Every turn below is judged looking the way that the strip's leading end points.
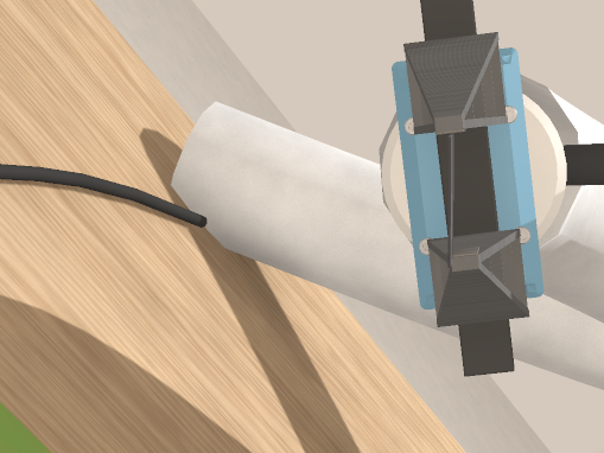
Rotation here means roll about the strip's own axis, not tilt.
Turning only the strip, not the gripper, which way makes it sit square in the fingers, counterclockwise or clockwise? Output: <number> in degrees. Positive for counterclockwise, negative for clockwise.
-6.9

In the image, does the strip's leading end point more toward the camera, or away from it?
toward
